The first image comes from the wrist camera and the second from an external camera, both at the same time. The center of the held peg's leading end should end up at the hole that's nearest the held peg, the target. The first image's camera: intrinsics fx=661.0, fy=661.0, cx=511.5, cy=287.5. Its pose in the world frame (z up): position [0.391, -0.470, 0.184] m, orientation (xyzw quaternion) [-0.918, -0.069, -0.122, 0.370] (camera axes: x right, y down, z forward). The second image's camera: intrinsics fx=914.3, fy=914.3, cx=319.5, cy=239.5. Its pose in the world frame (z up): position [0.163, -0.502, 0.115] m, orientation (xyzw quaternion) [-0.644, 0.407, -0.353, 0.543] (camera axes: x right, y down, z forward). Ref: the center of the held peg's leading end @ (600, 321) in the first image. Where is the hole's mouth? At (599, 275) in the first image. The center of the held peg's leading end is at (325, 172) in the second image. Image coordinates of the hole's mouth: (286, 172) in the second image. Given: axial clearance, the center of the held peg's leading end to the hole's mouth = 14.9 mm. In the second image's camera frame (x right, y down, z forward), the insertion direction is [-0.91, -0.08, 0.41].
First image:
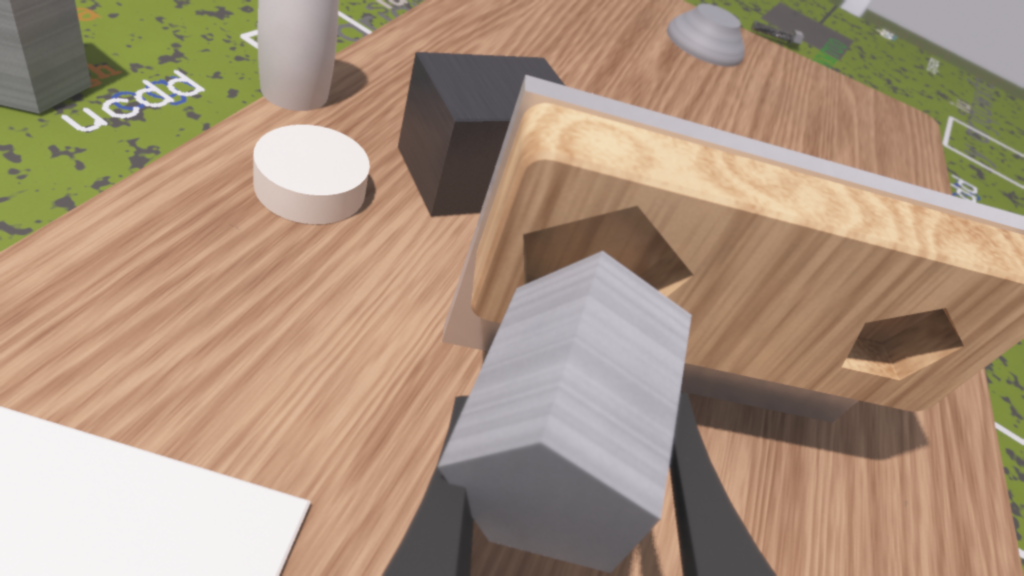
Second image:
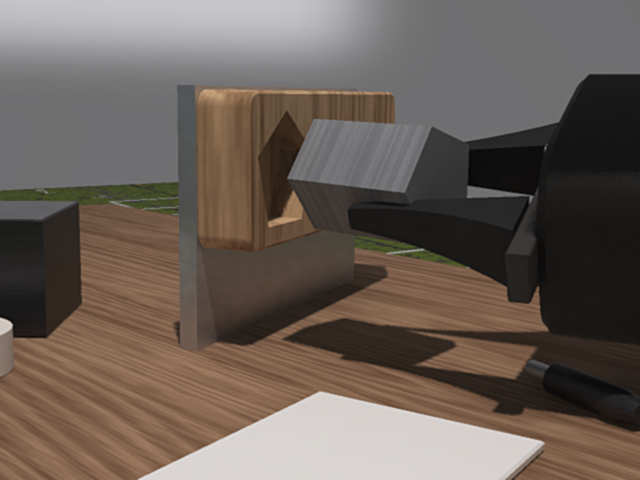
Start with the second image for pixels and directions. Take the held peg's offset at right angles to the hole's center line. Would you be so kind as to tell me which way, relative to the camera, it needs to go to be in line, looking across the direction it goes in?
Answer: Away from the camera

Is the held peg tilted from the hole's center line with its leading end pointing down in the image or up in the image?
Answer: up

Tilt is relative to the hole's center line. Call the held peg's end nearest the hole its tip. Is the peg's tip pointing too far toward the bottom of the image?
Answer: No

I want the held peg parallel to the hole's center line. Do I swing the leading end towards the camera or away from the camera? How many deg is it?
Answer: towards, 15 degrees

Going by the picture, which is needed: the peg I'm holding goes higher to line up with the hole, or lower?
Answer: lower

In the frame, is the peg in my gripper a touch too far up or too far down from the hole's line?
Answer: up

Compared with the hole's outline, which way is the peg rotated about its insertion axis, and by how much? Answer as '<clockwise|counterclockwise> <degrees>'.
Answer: counterclockwise 20

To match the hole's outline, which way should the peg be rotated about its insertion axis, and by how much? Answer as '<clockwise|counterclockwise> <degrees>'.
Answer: clockwise 20
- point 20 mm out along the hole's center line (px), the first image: (605, 344)
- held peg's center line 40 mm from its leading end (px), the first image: (552, 488)
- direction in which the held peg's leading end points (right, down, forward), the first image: [0.29, -0.65, 0.70]
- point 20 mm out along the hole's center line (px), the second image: (341, 175)
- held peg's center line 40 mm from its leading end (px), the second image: (429, 184)
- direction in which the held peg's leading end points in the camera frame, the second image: [-0.77, -0.13, 0.63]
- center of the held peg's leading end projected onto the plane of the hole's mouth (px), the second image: (284, 170)
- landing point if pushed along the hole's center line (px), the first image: (596, 271)
